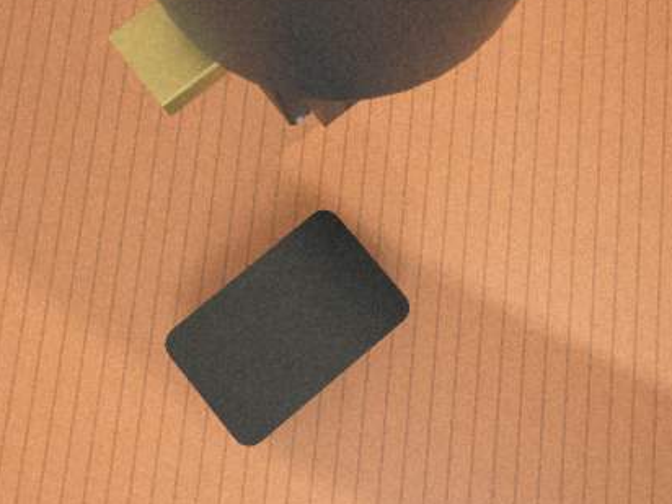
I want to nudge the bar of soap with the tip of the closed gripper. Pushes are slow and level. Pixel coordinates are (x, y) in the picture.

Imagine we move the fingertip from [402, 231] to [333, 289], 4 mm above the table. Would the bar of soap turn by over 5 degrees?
No
